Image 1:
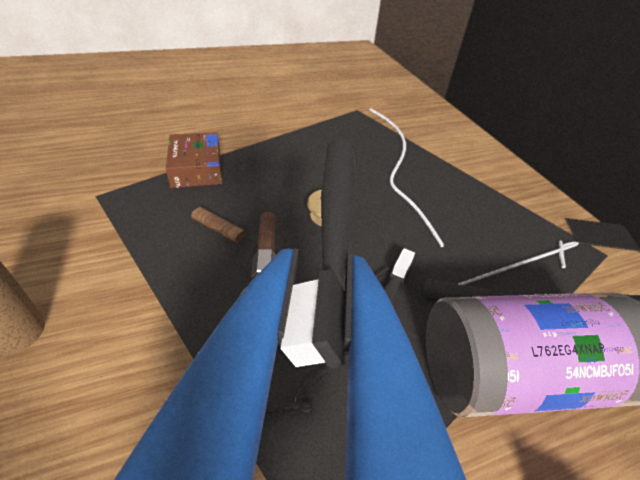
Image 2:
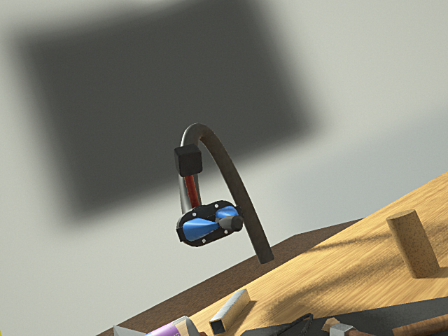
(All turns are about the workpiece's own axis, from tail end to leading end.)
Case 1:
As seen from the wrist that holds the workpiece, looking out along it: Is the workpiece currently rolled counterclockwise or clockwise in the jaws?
counterclockwise
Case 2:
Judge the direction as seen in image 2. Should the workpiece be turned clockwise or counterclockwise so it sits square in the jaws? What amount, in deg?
26.9° counterclockwise
